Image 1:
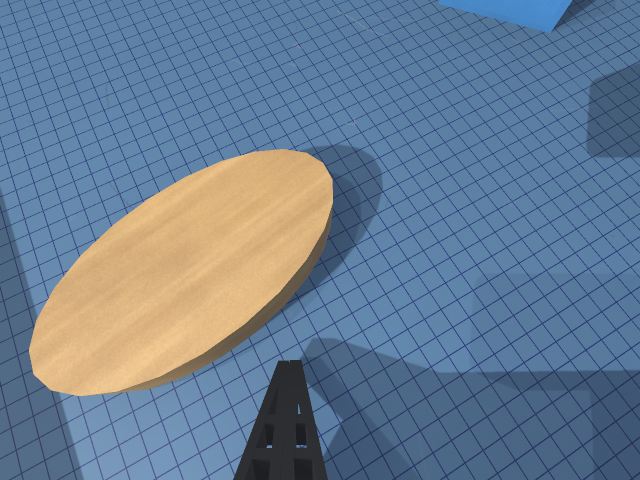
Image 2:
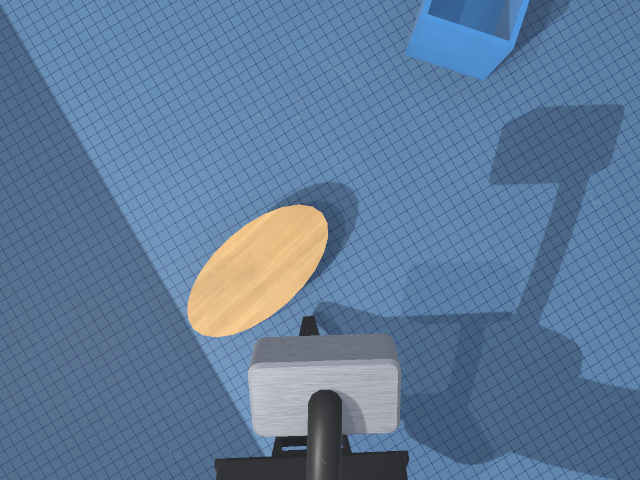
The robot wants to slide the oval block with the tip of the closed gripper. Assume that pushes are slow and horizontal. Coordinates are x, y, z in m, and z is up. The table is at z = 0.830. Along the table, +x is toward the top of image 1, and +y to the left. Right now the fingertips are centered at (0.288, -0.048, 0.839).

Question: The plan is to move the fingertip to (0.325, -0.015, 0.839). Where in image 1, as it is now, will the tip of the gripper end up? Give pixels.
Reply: (210, 272)

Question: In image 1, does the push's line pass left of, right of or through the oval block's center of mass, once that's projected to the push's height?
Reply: Through it

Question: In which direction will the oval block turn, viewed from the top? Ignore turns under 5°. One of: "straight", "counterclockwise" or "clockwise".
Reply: straight

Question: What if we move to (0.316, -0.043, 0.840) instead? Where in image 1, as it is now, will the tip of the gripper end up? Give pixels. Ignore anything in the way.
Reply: (278, 294)
